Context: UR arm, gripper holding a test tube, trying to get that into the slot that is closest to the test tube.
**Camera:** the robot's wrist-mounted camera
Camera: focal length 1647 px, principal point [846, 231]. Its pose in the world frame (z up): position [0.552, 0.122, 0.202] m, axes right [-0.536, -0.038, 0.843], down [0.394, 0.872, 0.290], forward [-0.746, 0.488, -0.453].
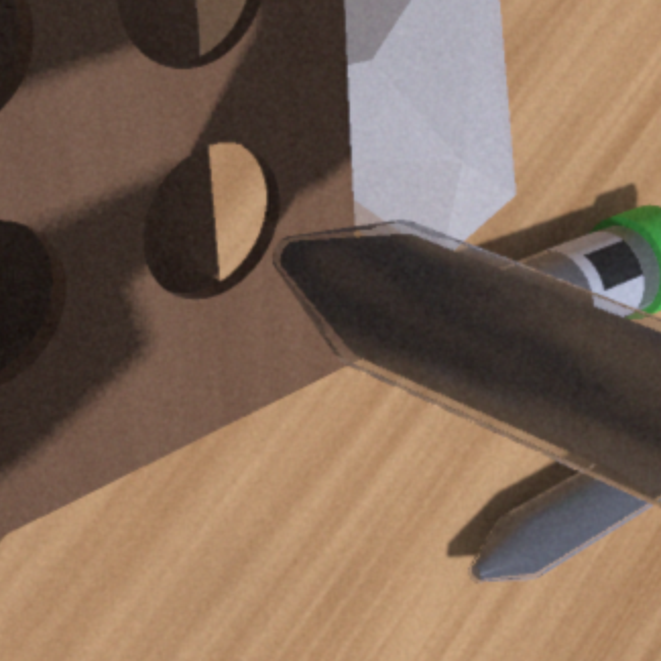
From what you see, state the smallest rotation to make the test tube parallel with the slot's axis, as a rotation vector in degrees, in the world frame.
[0, 0, 0]
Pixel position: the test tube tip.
[287, 253]
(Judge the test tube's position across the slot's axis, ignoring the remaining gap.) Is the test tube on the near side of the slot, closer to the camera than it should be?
No
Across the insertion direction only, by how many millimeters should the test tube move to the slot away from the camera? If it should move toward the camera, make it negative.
-1 mm
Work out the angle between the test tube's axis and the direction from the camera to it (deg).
46
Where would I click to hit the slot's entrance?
[214, 221]
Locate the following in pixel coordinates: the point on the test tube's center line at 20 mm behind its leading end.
[435, 316]
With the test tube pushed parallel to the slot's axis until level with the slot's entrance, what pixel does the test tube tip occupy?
[218, 224]
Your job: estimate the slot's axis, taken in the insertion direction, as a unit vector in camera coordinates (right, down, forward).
[-0.84, -0.29, 0.45]
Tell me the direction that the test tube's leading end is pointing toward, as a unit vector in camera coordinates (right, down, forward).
[-0.84, -0.29, 0.45]
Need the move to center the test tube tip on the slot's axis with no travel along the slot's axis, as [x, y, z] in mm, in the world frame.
[0.4, -0.4, 0.0]
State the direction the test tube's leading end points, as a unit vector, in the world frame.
[0.00, 0.00, -1.00]
